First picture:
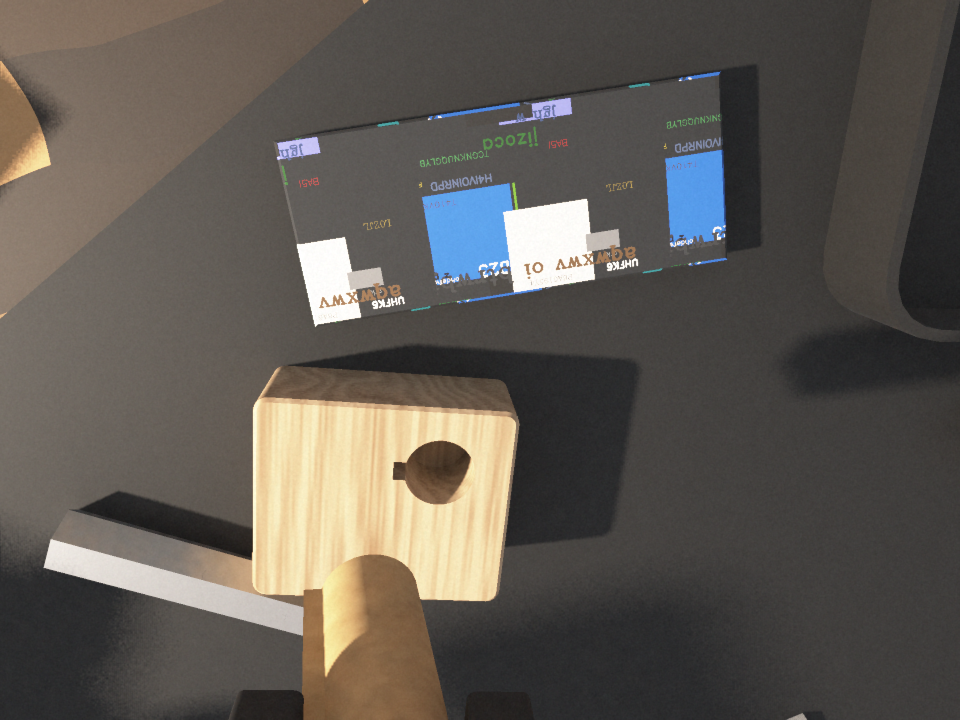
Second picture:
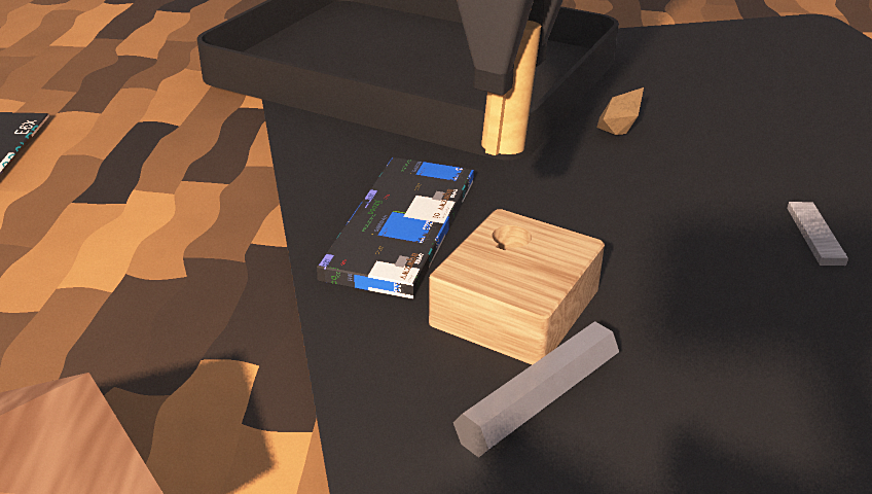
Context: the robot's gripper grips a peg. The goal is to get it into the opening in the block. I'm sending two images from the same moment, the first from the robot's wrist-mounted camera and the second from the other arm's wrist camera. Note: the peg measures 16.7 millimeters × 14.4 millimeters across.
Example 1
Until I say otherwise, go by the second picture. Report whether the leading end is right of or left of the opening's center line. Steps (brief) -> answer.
Leading end at (502, 146), opening at (511, 236)
Gap along the axis ≈ 42.8 mm
Pushed straight in, it lands at (496, 251)
Its miss has a component of 14.5 px left
Scale that way ≈ 2.74 px/mm
Offset = 14.5 / 2.74 = 5.3 mm
Answer: Left
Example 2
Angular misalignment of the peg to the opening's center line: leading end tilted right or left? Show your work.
Leading end at (502, 146)
10 mm back along its center line: (506, 117)
If it were straight, that would be at (504, 119)
The difference has a component of 1.8 px right
At about 3.05 px/mm, that's 1.8 / 3.05 = 0.6 mm
Its rear end leans asin(0.6 / 10) = 3° that way, so its leading end points left
Answer: Left
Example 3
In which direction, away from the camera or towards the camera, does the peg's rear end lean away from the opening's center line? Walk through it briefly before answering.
If it were straight, the peg would be seen about 62° from end-on
It's seen about 69° from end-on
Its rear end leans 69 - 62 = 7° away from the camera, so its leading end points towards the camera
Answer: Away
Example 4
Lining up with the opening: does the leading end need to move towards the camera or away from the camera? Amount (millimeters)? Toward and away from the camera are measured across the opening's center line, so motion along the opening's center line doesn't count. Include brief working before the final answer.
The second picture: leading end at (502, 146), opening at (511, 236)
The first picture: leading end at (369, 596), opening at (439, 473)
Let g be the gap along the axis, d the offset away from the second picture's camera, and s the offset to the right in the second picture
s ≈ -5.3 mm
In the second picture it looks 29.9 mm out along the axis: 0.83 g + 0.55 d + 0.01 s = 29.9
In the first picture it looks -11.6 mm across the axis (right is positive): 0.96 d + 0.28 s = -11.6
Solving: g = 43.1 mm, d = -10.5 mm
Answer: Away, 10.5 mm
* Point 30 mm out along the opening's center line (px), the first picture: (445, 553)
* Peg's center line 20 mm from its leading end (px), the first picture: (382, 697)
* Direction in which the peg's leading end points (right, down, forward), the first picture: [-0.22, -0.31, 0.93]
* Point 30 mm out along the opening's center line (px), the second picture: (517, 165)
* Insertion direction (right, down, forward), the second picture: [-0.01, 0.83, 0.56]
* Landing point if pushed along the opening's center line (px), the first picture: (382, 468)
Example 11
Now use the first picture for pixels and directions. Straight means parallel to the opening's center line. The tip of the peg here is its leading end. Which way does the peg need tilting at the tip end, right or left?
Right
